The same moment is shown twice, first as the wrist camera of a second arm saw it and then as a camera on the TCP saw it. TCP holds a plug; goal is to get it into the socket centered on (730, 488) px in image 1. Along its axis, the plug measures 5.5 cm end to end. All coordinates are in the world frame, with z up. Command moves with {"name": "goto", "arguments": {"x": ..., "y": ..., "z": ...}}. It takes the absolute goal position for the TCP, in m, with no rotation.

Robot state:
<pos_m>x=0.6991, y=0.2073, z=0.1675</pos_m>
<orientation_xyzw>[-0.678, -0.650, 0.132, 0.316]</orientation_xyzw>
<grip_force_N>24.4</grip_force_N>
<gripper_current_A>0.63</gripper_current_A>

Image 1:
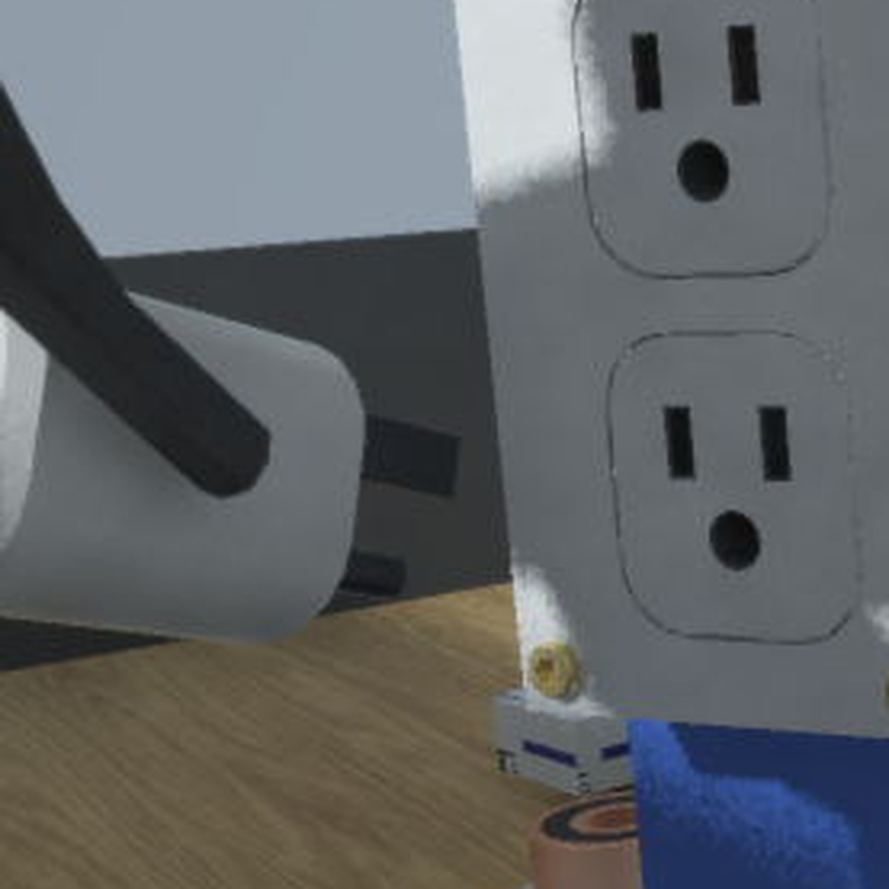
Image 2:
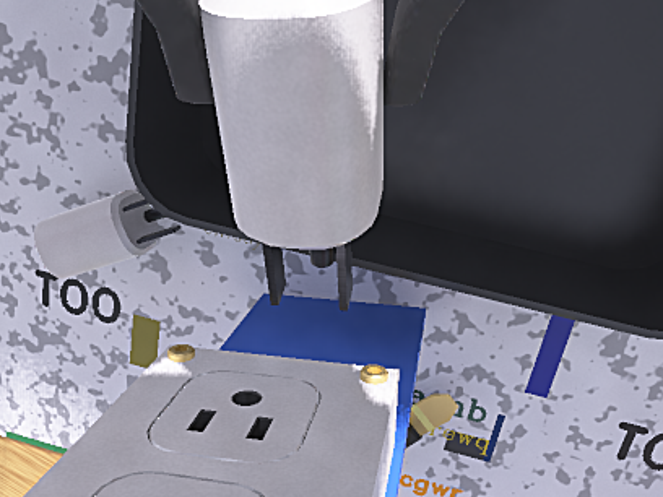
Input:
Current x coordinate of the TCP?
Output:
0.6991
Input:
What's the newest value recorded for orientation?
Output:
[-0.678, -0.650, 0.132, 0.316]
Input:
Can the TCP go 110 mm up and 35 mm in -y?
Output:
{"name": "goto", "arguments": {"x": 0.6991, "y": 0.1723, "z": 0.2775}}
